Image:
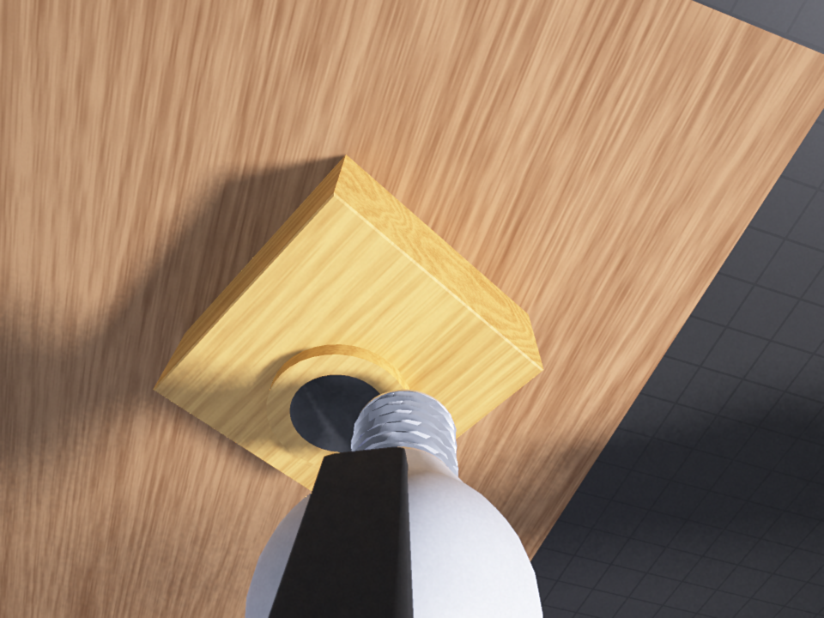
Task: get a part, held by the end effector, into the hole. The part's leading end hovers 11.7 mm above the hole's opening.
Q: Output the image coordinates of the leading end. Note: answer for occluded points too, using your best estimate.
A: [405, 430]
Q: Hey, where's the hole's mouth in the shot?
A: [339, 414]
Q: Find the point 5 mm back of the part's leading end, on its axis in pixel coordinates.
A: [404, 442]
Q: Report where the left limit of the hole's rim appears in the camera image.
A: [289, 410]
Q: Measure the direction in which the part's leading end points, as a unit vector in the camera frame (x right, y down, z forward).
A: [0.03, -0.40, 0.92]
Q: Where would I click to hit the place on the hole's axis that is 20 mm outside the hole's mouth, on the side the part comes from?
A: [330, 466]
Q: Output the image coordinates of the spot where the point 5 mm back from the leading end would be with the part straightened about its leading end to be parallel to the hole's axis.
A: [404, 444]
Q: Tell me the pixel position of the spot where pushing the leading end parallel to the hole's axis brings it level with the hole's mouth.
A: [405, 401]
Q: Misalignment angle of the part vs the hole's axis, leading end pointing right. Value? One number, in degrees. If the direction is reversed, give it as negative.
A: 2
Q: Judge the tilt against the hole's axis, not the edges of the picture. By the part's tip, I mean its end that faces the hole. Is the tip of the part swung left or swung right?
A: It's swung right.
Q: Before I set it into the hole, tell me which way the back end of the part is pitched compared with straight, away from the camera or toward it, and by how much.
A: Toward the camera by 7°
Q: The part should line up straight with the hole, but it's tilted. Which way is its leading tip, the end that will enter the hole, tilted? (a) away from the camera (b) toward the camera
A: a
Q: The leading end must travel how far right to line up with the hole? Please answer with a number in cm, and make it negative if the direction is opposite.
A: -1.76
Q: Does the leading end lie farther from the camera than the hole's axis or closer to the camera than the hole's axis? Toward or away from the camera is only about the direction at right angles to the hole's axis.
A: closer
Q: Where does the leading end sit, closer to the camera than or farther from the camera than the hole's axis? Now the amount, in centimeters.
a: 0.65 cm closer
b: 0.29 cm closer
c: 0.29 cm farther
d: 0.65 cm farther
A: a
